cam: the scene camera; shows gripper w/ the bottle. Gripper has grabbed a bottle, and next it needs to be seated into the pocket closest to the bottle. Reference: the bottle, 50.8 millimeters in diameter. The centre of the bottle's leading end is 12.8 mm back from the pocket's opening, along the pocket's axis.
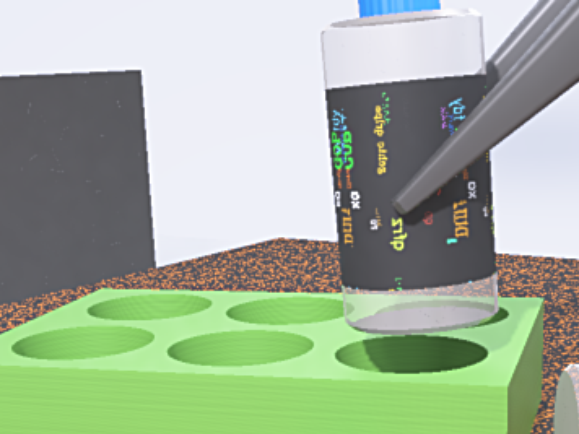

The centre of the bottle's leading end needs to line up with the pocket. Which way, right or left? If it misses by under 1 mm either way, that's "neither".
Left
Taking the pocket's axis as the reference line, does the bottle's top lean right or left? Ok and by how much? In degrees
Left, 3°
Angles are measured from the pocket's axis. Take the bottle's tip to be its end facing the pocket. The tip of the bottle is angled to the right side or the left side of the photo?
It is angled to the right side.
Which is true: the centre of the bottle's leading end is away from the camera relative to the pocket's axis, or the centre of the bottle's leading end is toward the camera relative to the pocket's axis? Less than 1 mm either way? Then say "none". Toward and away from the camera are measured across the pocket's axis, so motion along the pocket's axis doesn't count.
Toward
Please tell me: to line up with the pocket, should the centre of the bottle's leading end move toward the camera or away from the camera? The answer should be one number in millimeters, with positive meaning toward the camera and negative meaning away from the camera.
-5.7
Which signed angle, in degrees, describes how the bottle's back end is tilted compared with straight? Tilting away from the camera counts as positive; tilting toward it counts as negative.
+2°
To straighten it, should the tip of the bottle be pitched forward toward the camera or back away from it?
The tip should be pitched back away from the camera.
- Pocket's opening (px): [411, 353]
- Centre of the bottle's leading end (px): [421, 320]
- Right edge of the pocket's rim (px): [488, 352]
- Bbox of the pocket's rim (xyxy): [335, 335, 488, 373]
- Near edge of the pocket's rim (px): [410, 373]
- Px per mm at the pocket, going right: 3.0
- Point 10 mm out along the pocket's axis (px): [410, 324]
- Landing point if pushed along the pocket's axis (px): [421, 357]
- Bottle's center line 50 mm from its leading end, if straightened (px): [420, 167]
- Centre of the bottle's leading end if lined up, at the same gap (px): [410, 316]
